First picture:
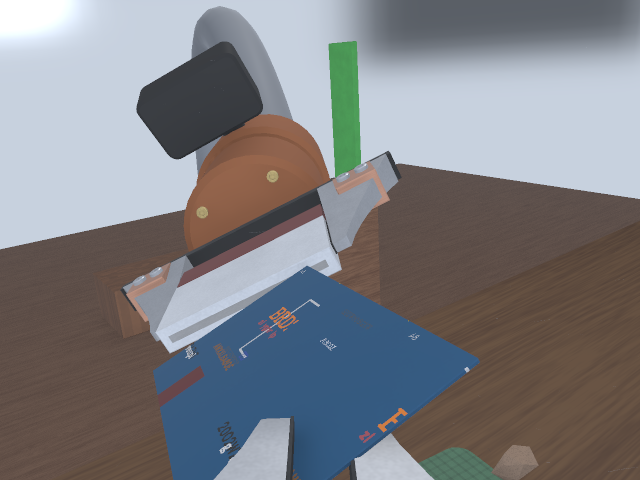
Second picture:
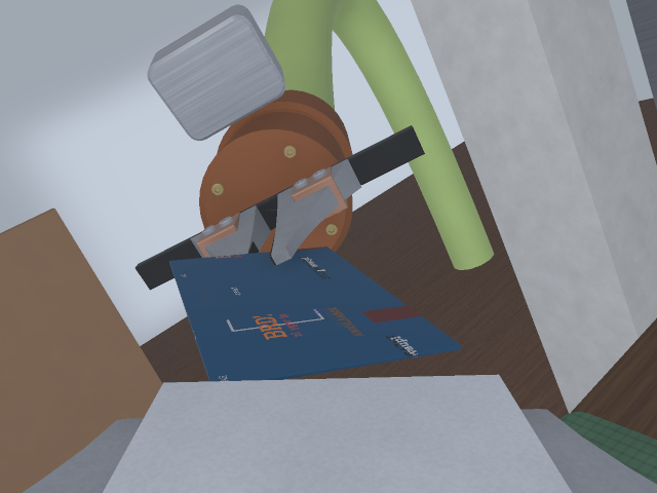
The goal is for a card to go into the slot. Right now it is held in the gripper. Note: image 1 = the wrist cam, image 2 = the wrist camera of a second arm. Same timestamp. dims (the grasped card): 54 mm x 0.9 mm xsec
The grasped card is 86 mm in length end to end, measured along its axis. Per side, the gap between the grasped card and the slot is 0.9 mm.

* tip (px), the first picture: (233, 317)
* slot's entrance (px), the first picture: (247, 302)
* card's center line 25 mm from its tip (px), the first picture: (253, 343)
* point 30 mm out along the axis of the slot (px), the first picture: (239, 350)
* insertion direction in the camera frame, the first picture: [-0.05, -0.34, 0.94]
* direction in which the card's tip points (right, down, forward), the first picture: [-0.34, -0.15, 0.93]
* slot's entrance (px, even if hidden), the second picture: (331, 398)
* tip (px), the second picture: (347, 367)
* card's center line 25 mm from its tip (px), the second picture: (308, 321)
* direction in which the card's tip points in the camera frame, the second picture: [0.34, 0.27, -0.90]
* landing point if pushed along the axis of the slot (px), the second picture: (349, 391)
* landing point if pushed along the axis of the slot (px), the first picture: (236, 303)
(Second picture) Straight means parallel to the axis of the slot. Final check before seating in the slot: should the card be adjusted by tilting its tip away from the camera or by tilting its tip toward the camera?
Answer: It should be adjusted by tilting its tip 2° toward the camera.
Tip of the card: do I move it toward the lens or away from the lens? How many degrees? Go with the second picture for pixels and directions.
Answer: Toward the lens, 2°
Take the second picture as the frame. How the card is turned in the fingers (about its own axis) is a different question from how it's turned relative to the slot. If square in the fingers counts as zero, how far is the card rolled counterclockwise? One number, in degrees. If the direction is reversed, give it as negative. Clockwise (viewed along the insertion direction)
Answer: 29
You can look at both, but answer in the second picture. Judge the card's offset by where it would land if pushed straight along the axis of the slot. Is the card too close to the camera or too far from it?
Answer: Too close
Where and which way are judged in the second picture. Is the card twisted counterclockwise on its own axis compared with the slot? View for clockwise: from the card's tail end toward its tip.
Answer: yes
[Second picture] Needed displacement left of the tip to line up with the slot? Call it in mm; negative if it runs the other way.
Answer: 3
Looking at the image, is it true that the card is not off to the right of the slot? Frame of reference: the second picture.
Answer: No
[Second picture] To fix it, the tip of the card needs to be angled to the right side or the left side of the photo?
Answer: It needs to be angled to the left side.
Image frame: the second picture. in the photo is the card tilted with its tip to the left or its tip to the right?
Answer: right
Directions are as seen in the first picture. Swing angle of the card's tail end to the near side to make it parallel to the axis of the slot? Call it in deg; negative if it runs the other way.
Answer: -13
